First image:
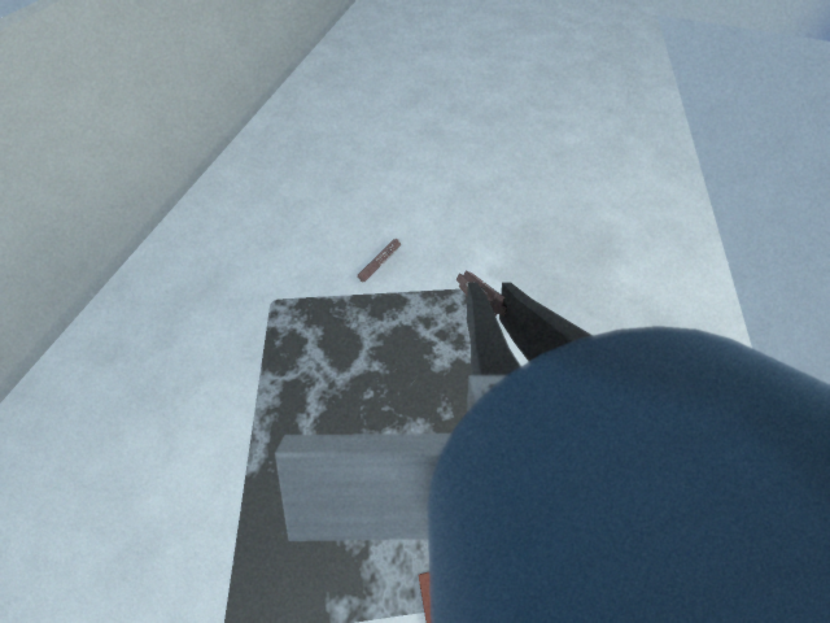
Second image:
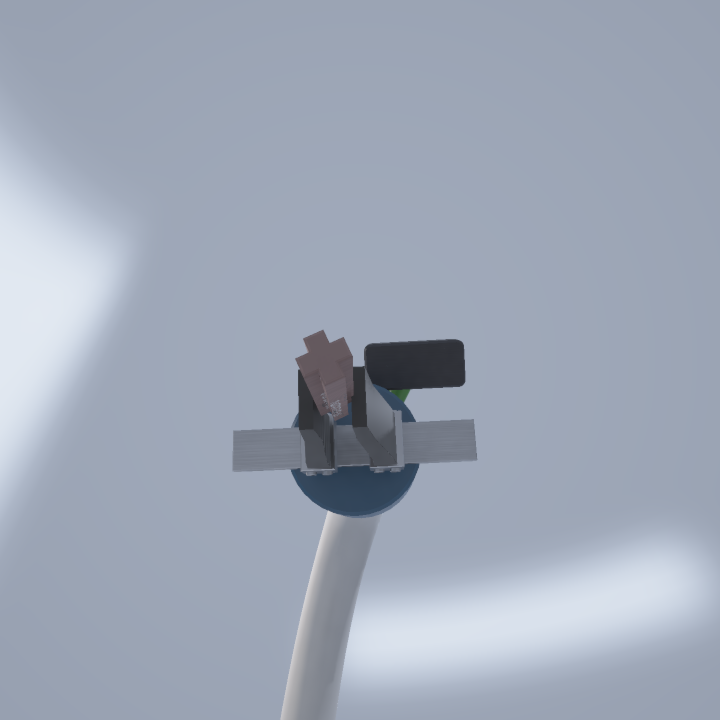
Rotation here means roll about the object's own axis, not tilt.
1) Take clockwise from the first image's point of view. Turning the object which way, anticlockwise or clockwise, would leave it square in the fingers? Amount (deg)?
22° anticlockwise
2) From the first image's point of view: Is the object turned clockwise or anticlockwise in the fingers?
clockwise
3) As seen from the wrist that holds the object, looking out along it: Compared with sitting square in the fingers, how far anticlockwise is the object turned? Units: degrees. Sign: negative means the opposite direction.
-22
